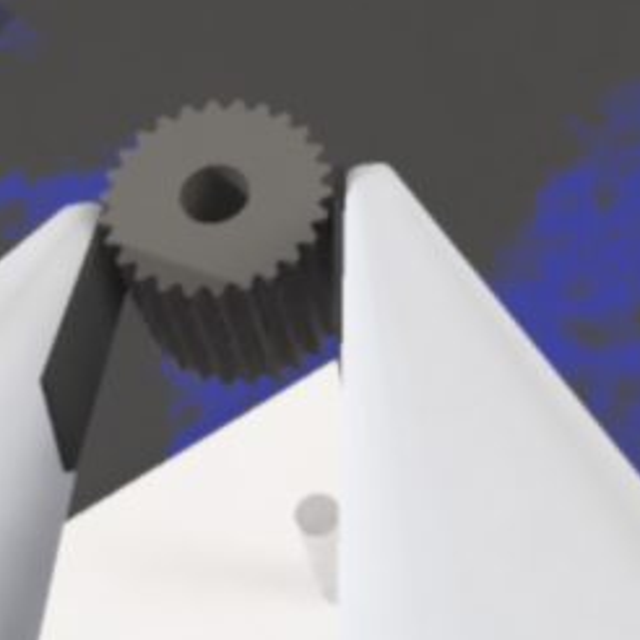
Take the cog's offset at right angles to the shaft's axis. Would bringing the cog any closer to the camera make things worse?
No
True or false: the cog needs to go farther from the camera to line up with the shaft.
False
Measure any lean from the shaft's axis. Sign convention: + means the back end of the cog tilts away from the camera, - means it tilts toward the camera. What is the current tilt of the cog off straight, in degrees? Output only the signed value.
-2
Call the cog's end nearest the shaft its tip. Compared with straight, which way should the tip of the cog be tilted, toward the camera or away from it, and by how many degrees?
Toward the camera, 2°
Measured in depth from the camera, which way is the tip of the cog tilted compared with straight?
Away from the camera
